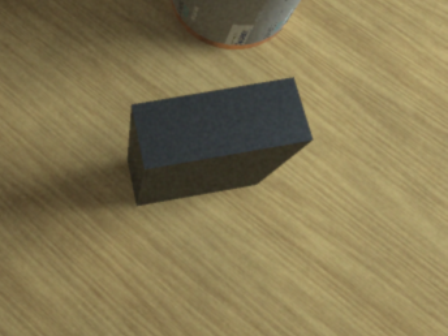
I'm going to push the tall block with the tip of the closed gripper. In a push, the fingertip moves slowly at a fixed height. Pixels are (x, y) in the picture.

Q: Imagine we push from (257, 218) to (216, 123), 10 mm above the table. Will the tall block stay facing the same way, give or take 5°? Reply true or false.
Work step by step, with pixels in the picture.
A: In the picture, it goes mostly up.
The center of mass is at (203, 150). Projected to the push's height, it's at (194, 166).
The push's line passes right of the center of mass.
Pushing up, right of the center of mass, turns it counterclockwise.
Answer: false
